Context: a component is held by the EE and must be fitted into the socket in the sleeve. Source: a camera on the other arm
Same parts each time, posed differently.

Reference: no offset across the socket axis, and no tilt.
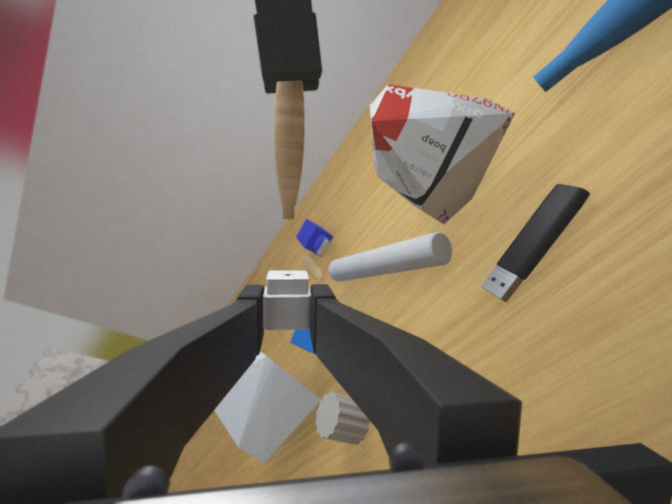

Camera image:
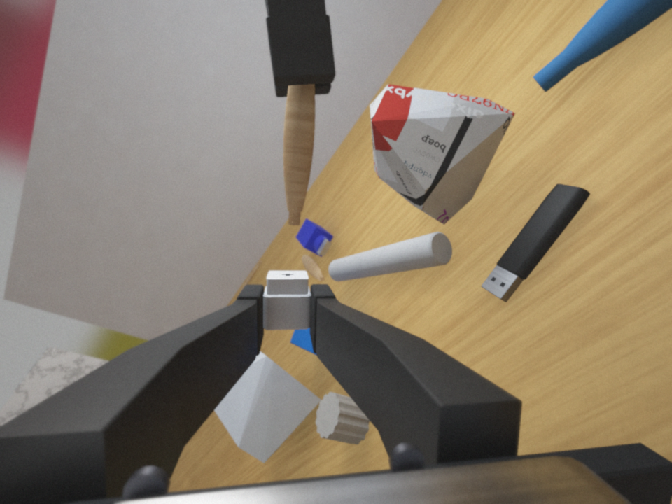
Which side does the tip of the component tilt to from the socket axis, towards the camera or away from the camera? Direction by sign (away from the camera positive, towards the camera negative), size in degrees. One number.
1
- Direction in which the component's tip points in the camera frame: [-0.08, 0.99, 0.14]

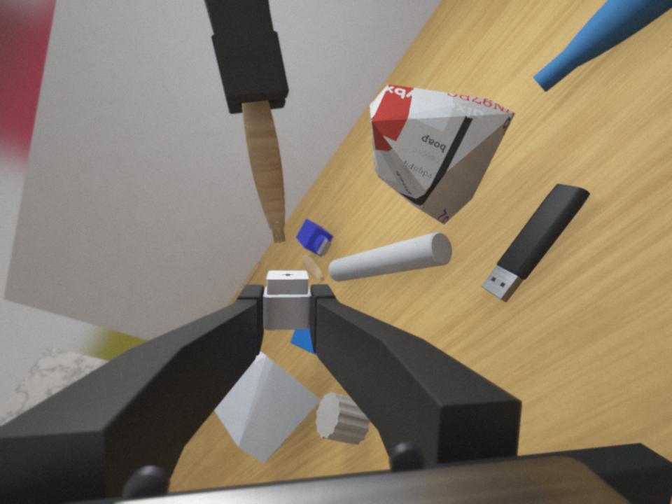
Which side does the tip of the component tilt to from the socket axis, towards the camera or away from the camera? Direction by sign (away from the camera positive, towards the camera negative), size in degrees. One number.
0
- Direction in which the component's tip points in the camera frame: [0.14, 0.98, 0.17]

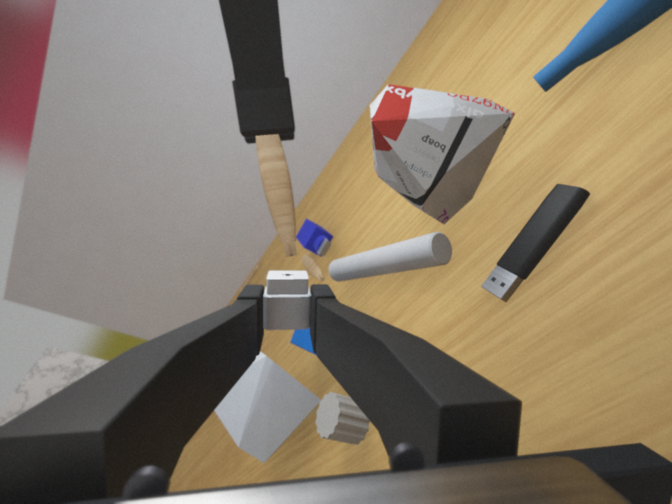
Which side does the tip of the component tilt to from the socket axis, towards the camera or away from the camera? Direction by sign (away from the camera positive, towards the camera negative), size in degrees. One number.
-17
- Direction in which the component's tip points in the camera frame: [0.22, 0.97, -0.12]

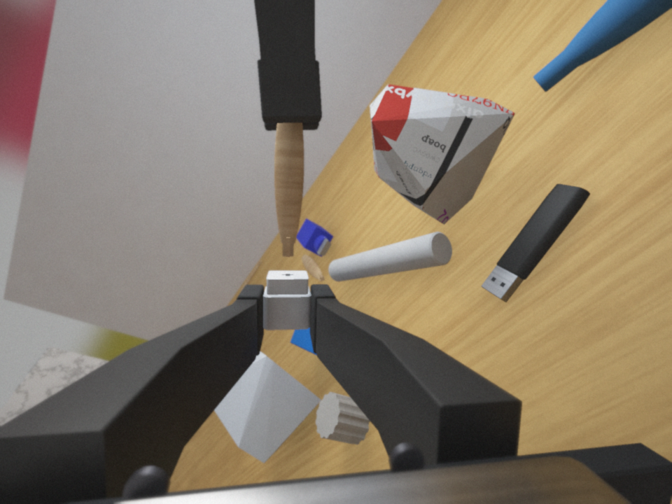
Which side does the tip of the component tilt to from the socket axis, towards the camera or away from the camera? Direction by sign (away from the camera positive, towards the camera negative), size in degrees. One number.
0
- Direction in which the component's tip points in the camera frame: [-0.04, 0.99, 0.14]
